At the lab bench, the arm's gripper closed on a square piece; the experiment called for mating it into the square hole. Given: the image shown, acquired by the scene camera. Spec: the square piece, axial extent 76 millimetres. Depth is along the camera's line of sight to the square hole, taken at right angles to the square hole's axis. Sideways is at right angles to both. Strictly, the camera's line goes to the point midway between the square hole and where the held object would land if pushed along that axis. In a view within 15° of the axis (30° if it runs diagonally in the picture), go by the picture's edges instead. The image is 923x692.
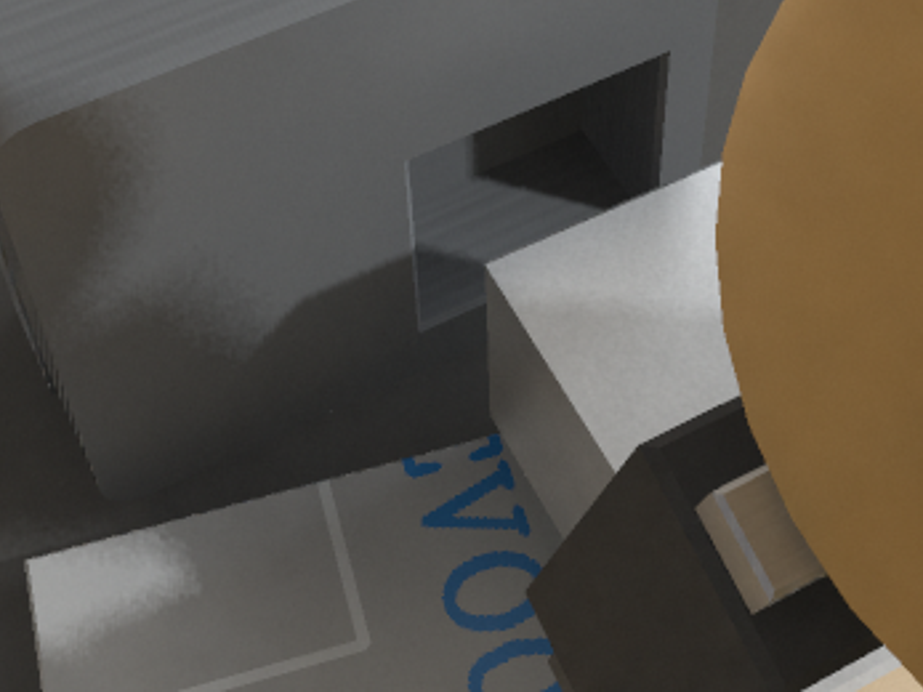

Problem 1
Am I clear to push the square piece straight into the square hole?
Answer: Yes. It's lined up and straight, so guide it straight in.
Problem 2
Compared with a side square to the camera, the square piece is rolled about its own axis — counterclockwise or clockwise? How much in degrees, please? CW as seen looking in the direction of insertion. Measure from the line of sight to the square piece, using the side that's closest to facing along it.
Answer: clockwise, 20.0 degrees
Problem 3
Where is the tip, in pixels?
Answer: [602, 284]
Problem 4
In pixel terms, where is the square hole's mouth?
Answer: [540, 196]
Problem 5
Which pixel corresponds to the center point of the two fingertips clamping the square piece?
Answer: [786, 594]
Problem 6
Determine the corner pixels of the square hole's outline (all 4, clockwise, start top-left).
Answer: [411, 163], [663, 57], [650, 225], [423, 327]
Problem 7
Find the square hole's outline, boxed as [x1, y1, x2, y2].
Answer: [411, 57, 663, 327]
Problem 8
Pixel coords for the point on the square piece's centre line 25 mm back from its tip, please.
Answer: [691, 416]
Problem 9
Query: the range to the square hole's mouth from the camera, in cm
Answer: 28.9 cm
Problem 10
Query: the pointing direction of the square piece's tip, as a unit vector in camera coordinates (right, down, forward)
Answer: [-0.47, -0.66, 0.59]
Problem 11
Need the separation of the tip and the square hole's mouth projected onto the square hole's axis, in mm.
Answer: 19 mm
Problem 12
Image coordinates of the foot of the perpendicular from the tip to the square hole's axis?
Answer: [601, 286]
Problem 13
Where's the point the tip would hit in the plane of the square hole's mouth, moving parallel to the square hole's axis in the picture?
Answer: [541, 195]
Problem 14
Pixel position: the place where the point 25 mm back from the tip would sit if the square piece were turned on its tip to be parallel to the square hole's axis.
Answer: [692, 416]
